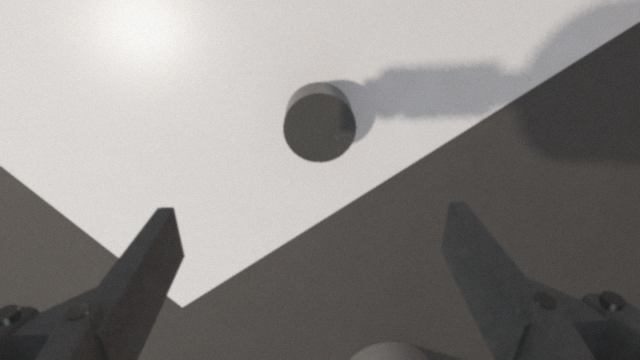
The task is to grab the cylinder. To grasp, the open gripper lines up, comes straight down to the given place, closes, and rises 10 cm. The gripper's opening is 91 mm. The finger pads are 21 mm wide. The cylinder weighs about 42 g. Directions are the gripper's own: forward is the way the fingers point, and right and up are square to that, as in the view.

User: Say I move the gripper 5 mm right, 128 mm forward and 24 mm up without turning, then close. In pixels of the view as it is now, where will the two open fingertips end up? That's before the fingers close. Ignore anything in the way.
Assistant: [243, 76] and [391, 75]

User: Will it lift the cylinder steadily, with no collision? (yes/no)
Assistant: no
